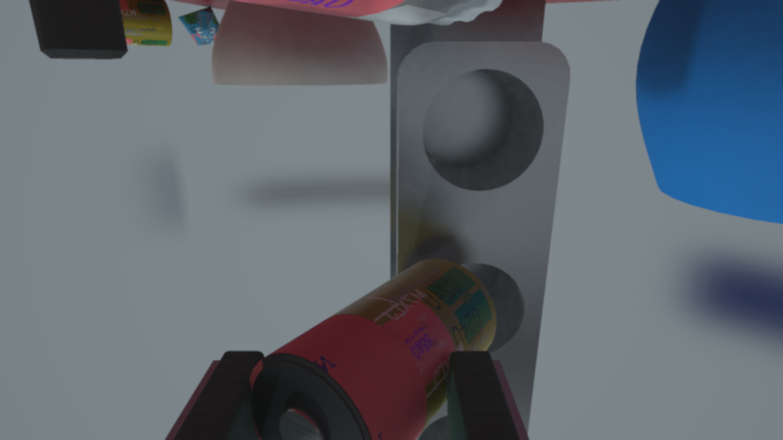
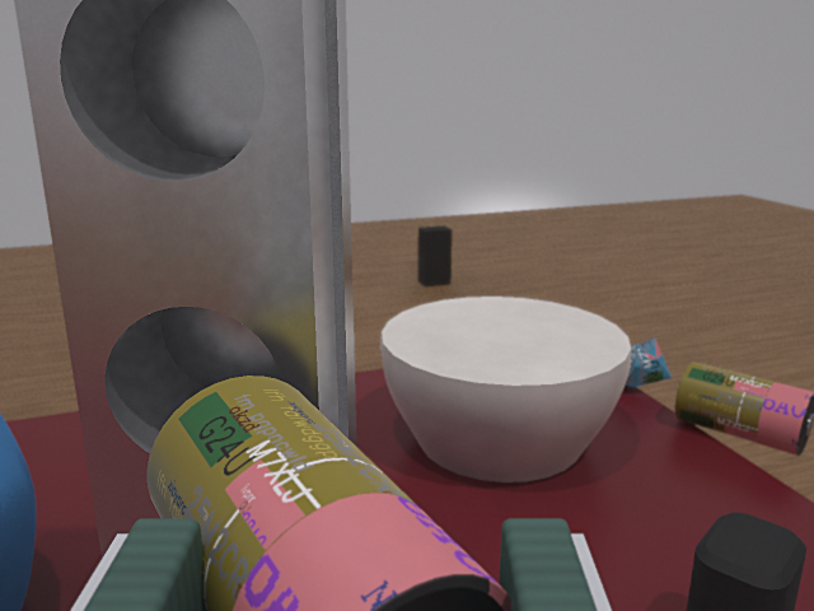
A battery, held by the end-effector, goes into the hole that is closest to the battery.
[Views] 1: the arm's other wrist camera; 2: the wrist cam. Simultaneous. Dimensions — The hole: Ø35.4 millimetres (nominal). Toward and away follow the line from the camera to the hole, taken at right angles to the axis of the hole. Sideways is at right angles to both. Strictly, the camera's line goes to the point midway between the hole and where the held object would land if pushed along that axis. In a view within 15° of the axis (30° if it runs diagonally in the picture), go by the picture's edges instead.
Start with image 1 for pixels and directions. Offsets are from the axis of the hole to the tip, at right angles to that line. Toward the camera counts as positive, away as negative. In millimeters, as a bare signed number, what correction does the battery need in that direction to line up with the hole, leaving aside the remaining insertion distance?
-10
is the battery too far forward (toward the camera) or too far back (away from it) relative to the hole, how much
too far forward, 10 mm
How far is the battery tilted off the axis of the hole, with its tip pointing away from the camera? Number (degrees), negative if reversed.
13
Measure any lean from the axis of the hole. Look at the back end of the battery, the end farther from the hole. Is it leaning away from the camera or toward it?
Toward it
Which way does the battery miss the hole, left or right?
left
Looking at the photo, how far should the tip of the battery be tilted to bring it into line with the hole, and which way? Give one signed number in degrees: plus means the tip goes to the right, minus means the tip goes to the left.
-30°
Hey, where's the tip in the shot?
x=444, y=310
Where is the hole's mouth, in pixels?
x=471, y=311
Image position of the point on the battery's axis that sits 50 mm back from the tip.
x=340, y=402
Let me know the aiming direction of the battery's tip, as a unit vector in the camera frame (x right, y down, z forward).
[0.53, -0.22, 0.82]
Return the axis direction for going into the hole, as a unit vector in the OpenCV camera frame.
[0.00, -0.32, 0.95]
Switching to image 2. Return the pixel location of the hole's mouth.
x=194, y=390
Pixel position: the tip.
x=237, y=456
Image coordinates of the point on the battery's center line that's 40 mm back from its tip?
x=335, y=588
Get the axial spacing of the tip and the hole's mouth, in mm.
13 mm
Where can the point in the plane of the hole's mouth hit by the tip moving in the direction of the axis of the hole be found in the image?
x=250, y=424
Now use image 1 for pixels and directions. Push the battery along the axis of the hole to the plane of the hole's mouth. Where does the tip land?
x=440, y=291
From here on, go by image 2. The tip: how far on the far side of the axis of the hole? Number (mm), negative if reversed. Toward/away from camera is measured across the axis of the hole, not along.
1
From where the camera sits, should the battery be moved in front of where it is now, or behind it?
in front
